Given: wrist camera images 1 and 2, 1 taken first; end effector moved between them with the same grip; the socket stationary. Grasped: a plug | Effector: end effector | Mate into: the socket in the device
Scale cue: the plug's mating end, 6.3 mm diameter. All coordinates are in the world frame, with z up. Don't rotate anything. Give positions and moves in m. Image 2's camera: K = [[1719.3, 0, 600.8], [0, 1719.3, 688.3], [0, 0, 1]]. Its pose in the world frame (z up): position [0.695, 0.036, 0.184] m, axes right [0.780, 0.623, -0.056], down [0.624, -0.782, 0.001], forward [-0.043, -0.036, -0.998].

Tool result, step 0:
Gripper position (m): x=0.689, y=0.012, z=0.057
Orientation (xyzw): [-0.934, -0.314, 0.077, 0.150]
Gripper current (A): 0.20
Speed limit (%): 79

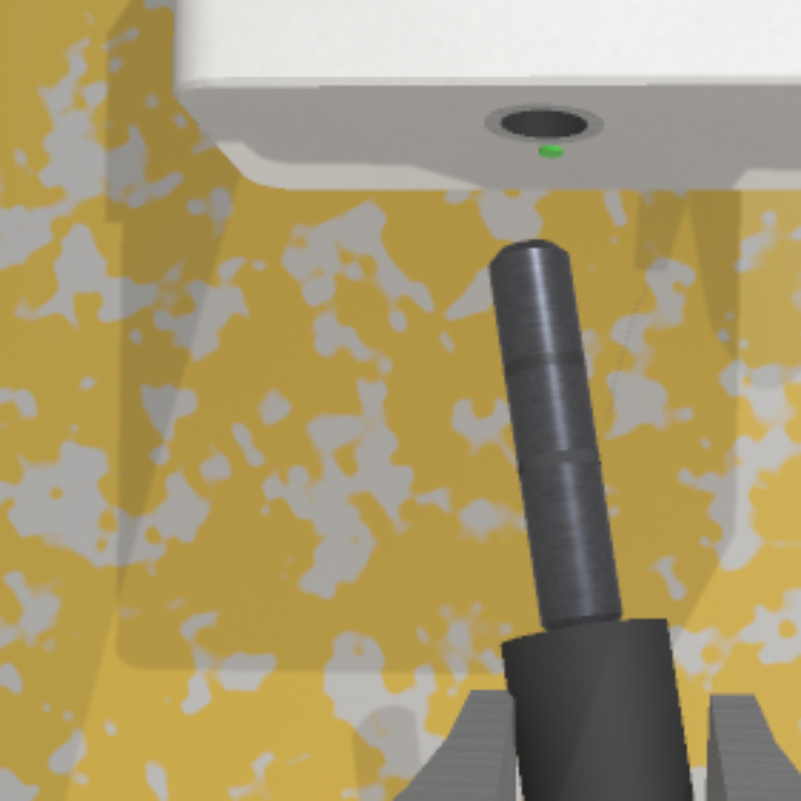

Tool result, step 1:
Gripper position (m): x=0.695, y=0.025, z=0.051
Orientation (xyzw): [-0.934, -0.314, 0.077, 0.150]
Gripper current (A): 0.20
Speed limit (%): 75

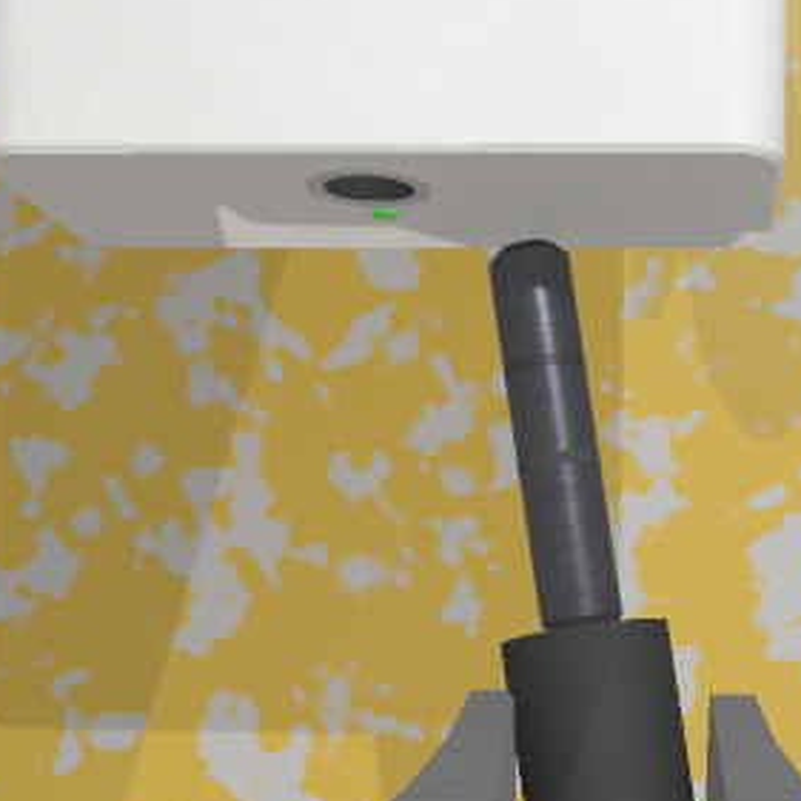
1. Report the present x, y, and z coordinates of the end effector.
x=0.695, y=0.025, z=0.051
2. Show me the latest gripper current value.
0.20 A
